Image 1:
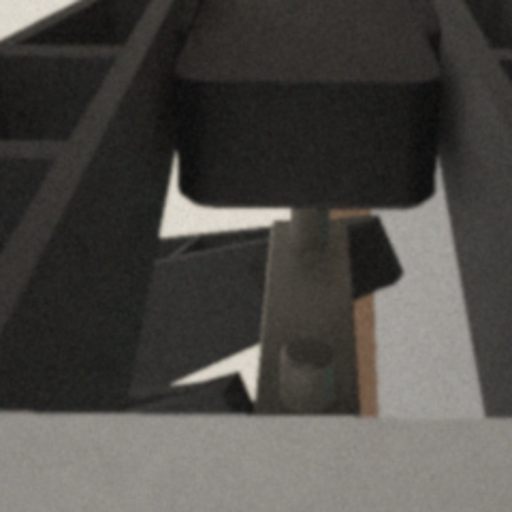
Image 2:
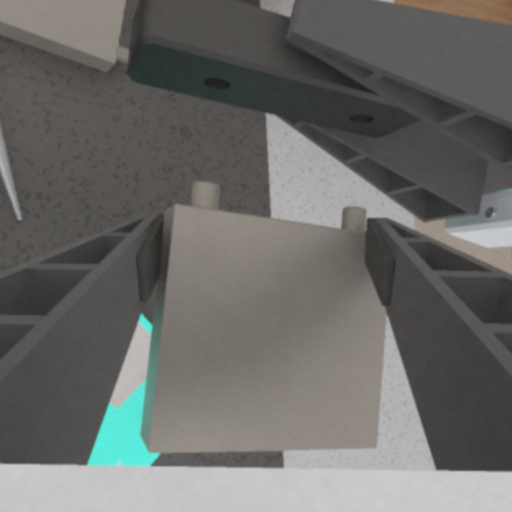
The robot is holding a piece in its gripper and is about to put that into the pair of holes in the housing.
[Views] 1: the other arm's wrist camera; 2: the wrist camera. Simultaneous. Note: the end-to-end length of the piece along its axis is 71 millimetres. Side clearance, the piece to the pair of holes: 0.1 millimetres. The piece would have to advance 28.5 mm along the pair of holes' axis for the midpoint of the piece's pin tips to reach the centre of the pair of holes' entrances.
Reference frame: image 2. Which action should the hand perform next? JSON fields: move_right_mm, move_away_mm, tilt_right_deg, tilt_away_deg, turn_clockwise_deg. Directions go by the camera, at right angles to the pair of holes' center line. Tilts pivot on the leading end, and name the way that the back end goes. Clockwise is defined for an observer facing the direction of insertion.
{"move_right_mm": 0.0, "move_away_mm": 0.0, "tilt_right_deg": 0, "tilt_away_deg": 0, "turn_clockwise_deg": 0}
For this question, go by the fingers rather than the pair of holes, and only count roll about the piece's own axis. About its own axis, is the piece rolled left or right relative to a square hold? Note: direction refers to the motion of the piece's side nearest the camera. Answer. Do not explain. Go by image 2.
right
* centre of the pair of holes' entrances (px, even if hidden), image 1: [310, 99]
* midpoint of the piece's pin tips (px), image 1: [309, 265]
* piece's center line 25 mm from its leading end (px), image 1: [307, 399]
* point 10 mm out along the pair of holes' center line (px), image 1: [310, 159]
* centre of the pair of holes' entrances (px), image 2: [293, 102]
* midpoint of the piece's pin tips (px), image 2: [284, 196]
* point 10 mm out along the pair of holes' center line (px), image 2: [290, 135]
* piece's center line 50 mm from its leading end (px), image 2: [269, 369]
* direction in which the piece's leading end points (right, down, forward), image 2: [0.09, -0.99, 0.08]
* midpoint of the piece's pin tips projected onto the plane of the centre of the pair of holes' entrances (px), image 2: [293, 102]
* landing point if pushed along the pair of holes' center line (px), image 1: [310, 99]
